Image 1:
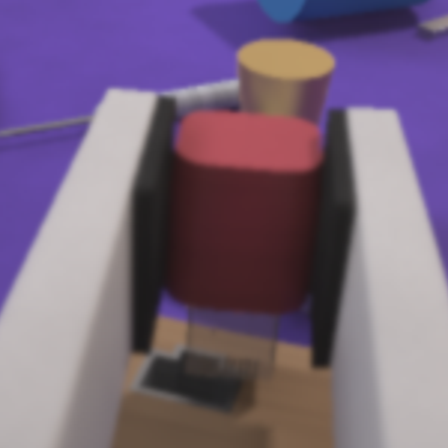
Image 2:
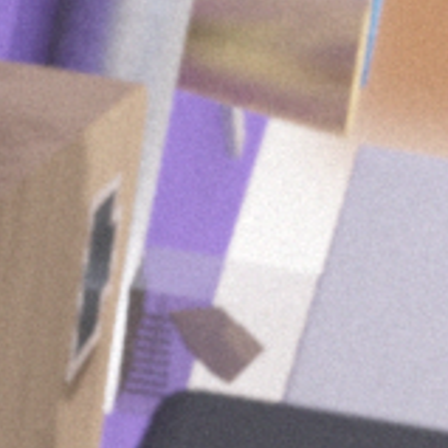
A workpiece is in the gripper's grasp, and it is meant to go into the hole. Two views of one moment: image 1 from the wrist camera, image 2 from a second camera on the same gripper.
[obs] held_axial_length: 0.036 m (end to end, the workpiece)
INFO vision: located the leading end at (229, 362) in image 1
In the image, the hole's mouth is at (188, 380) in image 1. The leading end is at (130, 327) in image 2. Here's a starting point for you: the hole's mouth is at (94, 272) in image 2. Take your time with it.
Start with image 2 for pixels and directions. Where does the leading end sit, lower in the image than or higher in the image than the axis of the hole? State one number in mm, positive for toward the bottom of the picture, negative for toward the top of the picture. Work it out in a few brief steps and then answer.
Leading end at (130, 327), hole at (94, 272)
Gap along the axis ≈ 2.9 mm
Pushed straight in, it lands at (94, 321)
Its miss has a component of 48.8 px toward the bottom of the picture
Scale that way ≈ 12.99 px/mm
Offset = 48.8 / 12.99 = 3.8 mm
=> +3.8

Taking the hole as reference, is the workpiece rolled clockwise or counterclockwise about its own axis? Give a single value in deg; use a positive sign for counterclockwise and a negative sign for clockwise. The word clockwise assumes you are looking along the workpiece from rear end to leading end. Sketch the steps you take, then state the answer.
Across its leading end, its midline runs from (124, 387) to (136, 265)
Matched to the hole, that would run from (120, 395) to (140, 259)
So it's rolled about 12° counterclockwise
=> +12

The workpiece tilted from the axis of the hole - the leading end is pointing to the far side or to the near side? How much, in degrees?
0°

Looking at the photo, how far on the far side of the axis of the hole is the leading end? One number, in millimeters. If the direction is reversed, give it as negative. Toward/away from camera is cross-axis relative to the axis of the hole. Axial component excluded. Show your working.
Image 2: leading end at (130, 327), hole at (94, 272)
Image 1: leading end at (229, 362), hole at (188, 380)
Let g be the gap along the axis, d the offset away from image 2's camera, and s the offset downward in image 2
s ≈ 3.8 mm
In image 2 it looks 3.6 mm out along the axis: 0.98 g + 0.19 d = 3.6
In image 1 it looks 5.4 mm across the axis (right is positive): 0.59 d + 0.81 s = 5.4
Solving: g = 2.9 mm, d = 3.9 mm
=> +3.9
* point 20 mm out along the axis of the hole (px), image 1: (195, 269)
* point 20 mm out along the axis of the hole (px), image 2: (347, 313)
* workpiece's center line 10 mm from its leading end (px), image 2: (253, 347)
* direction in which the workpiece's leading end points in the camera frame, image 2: [-0.99, -0.17, -0.03]
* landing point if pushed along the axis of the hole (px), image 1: (228, 377)

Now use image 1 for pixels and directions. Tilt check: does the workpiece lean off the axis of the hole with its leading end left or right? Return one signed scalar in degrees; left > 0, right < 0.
0
